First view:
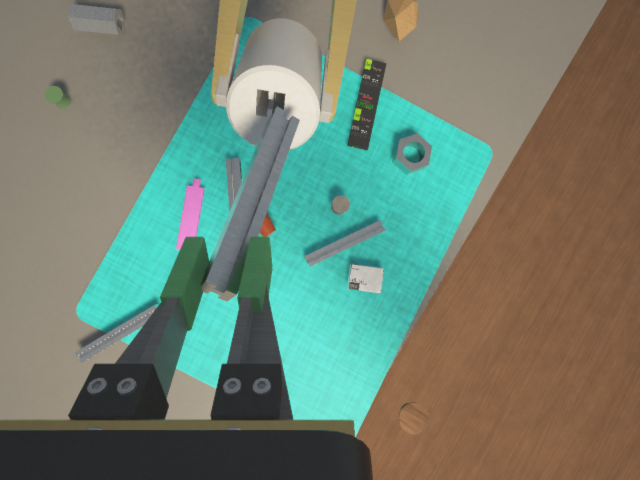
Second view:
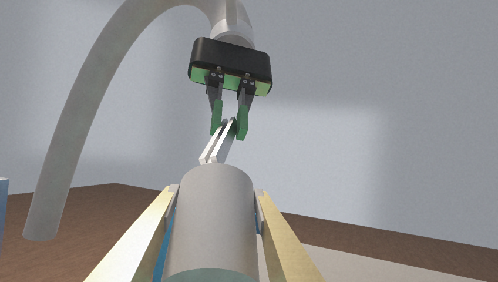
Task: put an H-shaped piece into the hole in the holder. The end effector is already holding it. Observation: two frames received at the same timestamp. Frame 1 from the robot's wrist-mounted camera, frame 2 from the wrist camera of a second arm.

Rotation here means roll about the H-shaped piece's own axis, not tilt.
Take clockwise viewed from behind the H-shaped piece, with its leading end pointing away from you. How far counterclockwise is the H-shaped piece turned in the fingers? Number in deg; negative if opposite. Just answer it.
-29
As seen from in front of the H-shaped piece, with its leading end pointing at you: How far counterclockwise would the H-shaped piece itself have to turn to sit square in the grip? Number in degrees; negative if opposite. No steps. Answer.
-29
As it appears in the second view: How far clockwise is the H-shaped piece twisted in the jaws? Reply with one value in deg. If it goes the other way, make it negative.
-29
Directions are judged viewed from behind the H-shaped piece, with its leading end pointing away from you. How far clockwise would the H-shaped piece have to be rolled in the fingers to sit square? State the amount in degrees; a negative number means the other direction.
-29
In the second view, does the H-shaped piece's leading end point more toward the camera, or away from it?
Toward
